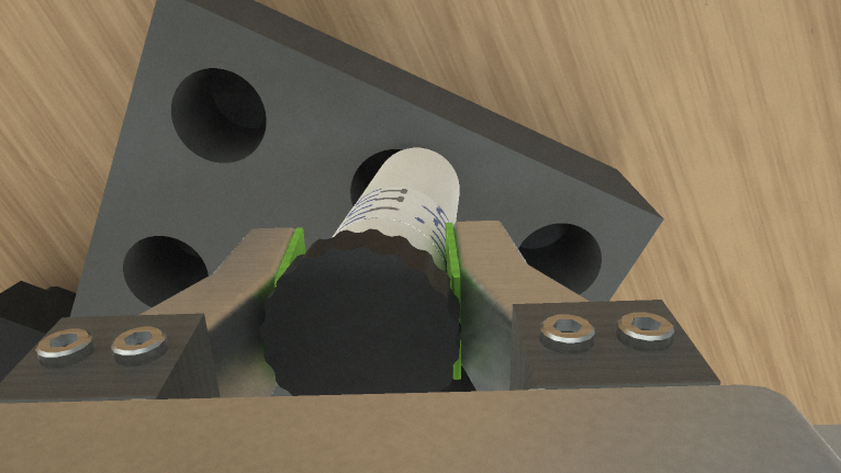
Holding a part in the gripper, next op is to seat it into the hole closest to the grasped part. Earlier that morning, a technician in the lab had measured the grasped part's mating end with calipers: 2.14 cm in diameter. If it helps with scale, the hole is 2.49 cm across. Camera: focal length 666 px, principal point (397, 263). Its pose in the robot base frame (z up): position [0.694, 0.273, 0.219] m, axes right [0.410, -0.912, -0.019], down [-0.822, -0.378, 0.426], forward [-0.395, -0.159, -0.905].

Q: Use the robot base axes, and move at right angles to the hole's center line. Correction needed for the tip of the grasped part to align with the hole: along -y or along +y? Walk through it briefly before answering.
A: Move right ≈ -5.7 mm, along [0.40, -0.92, 0.00]
Move to the far side ≈ 5.4 mm, along [-0.92, -0.40, 0.00]
y: -5.7 × -0.92 + 5.4 × -0.4 = 3.1 mm
Final answer: +y
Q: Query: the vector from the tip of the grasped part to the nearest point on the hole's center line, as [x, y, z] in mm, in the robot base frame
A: [-7.3, 3.1, 0.0]
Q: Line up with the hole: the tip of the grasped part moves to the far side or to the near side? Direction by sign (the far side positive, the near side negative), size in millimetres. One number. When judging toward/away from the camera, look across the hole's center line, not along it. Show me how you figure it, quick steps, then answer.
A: Tip at (417, 189), hole at (395, 193)
Gap along the axis ≈ 11.8 mm
Pushed straight in, it lands at (417, 174)
Its miss has a component of 19.1 px to the near side
Scale that way ≈ 3.51 px/mm
Offset = 19.1 / 3.51 = 5.4 mm
Final answer: 5.4
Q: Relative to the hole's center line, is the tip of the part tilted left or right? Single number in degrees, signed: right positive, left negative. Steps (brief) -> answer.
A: Tip at (417, 189)
50 mm back along its center line: (392, 252)
If it were straight, that would be at (419, 276)
The difference has a component of 27.4 px left
At about 5.4 px/mm, that's 27.4 / 5.4 = 5.1 mm
Its back end leans asin(5.1 / 50) = 6° that way, so its tip points right
Final answer: 6
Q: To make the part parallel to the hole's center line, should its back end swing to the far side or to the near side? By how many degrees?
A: Far side, 5 deg
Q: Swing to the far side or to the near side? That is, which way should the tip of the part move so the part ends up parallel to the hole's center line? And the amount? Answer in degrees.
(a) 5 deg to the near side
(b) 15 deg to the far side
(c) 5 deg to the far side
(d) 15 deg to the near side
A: a
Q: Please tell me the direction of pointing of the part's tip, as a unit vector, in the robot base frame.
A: [-0.04, -0.13, -0.99]
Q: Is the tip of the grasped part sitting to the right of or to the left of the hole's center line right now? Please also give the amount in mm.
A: Right, 5.7 mm
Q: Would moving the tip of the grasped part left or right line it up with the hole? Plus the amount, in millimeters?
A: Left, 5.7 mm
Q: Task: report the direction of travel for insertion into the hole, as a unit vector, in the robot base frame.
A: [0.00, 0.00, -1.00]
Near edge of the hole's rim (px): (396, 149)
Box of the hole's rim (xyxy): [350, 149, 441, 235]
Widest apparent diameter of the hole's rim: 91 px
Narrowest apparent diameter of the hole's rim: 86 px
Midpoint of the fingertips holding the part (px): (377, 271)
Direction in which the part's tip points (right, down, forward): [0.12, -0.34, 0.93]
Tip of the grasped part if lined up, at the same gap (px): (394, 208)
